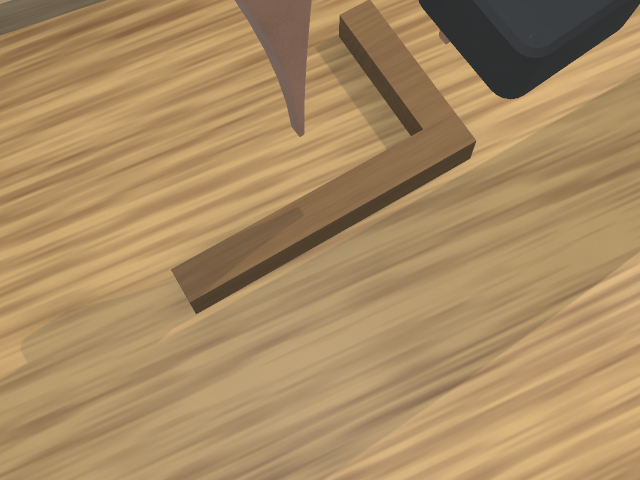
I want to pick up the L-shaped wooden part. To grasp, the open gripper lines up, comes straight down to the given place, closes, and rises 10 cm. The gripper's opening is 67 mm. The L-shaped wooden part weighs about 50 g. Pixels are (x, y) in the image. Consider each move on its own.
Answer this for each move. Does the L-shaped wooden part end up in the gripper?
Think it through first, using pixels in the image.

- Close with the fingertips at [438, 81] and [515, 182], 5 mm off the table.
Way in: clear.
Between the pads: nothing. They close 6 mm to the side of it.
Answer: No

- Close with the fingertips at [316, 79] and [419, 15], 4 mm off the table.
Way in: clear.
The fingers overlap it by 15 mm from their tips.
Width at the pads: 18 mm
Once gripped, the pads press on it head-on.
Weight: about 50 g
Center of mass: [350, 163], 72 mm horizontally from the middle of where it's gripped
The pads can hold that.
Answer: Yes

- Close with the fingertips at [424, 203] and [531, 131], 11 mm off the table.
Way in: clear.
Between the pads: nothing. They close 6 mm to the side of it.
Answer: No
